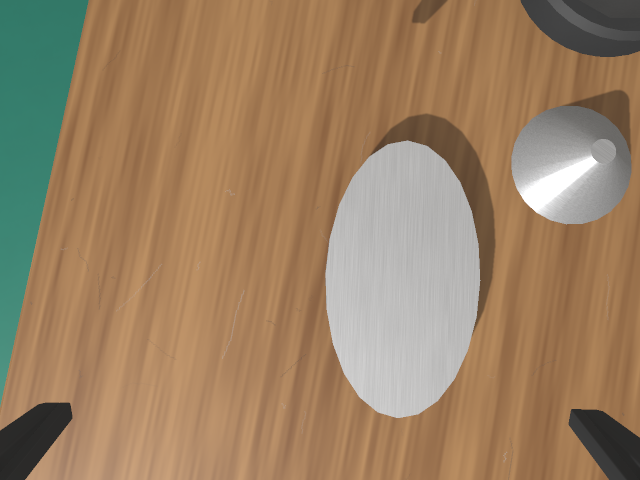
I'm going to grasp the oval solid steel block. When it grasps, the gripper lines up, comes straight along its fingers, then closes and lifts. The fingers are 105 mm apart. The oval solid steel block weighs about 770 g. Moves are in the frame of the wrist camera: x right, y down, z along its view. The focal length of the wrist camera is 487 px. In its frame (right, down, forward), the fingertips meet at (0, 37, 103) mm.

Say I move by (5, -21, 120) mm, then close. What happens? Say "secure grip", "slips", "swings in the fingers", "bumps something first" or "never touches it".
bumps something first

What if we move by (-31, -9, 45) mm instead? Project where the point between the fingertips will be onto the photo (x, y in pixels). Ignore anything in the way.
(218, 328)

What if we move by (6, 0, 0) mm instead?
(349, 412)
